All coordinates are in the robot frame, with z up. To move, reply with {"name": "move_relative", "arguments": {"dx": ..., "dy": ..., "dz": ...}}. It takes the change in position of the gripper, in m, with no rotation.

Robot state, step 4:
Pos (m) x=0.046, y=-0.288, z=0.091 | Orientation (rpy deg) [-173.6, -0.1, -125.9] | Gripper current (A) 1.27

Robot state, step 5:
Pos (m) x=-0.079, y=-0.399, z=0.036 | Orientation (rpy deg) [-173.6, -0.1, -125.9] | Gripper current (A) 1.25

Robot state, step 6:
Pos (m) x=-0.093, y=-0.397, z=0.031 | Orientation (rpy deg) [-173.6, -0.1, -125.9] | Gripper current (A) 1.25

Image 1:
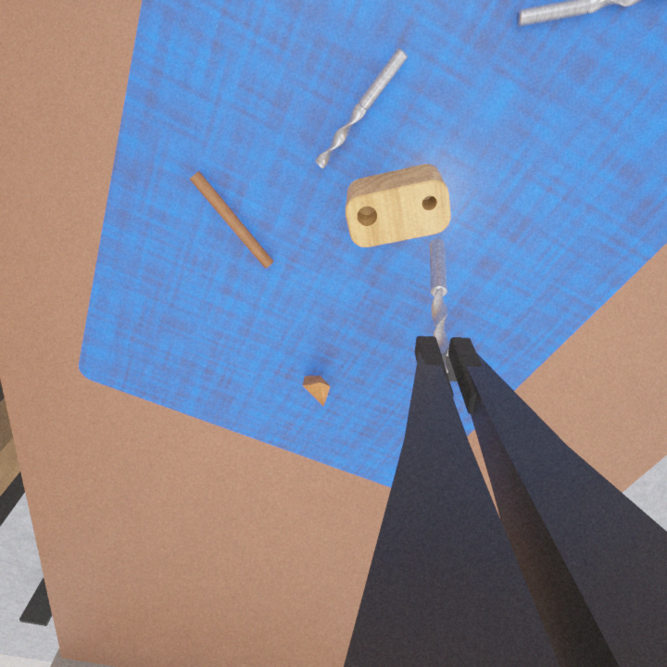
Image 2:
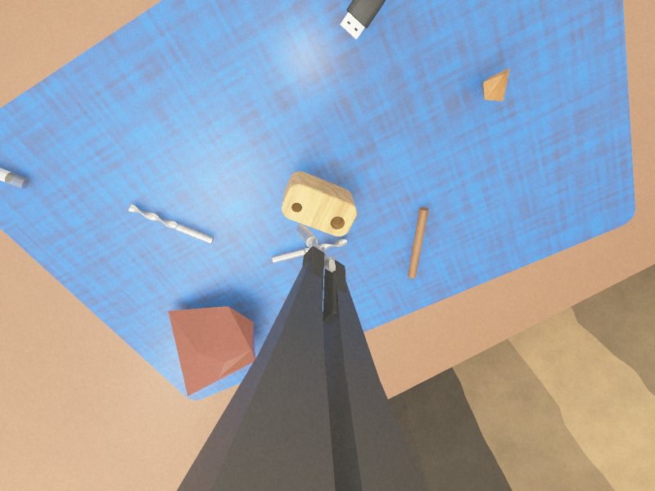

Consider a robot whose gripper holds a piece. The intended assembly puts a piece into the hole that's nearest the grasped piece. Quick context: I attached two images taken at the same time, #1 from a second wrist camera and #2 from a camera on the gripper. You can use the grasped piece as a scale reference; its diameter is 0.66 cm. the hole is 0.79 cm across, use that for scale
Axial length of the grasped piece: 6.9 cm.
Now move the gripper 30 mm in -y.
{"name": "move_relative", "arguments": {"dx": 0.000, "dy": -0.030, "dz": 0.000}}
